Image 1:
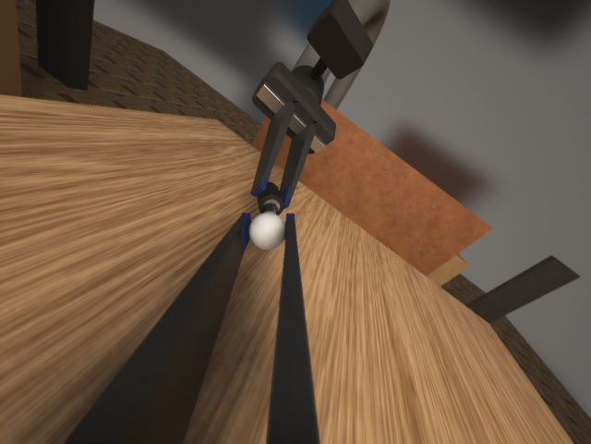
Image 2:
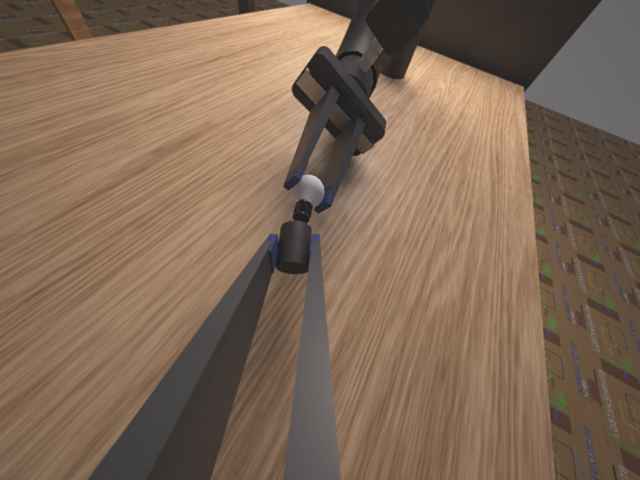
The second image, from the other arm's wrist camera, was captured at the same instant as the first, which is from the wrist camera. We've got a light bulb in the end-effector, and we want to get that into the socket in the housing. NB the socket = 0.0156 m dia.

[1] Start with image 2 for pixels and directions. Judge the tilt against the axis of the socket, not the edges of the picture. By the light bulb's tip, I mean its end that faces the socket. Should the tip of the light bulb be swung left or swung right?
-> It should be swung right.
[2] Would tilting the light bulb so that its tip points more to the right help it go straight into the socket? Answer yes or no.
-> yes
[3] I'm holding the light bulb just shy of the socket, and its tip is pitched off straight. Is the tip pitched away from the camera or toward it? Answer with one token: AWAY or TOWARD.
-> TOWARD
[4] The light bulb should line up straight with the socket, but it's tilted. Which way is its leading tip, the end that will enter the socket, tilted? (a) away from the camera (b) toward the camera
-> b
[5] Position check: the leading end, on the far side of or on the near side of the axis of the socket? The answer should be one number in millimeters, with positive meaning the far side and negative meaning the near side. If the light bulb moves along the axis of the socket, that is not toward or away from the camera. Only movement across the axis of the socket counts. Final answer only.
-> -1.4
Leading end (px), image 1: (270, 209)
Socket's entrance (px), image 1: (271, 207)
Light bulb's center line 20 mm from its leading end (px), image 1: (269, 222)
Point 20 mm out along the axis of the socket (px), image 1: (274, 218)
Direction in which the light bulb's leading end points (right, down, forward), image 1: [-0.03, -0.59, 0.81]
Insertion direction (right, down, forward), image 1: [-0.22, -0.54, 0.81]
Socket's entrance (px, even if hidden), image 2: (296, 228)
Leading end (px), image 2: (300, 218)
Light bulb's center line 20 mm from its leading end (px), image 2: (305, 200)
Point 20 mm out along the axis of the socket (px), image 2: (297, 207)
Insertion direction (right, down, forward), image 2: [-0.01, 0.88, -0.47]
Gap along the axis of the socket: 8.5 mm
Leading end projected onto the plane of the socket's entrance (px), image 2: (300, 228)
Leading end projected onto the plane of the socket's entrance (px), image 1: (269, 204)
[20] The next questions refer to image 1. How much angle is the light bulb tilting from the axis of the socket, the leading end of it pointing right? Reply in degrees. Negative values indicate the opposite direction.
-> 11
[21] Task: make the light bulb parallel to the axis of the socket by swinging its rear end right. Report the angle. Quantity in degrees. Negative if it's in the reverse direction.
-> 11
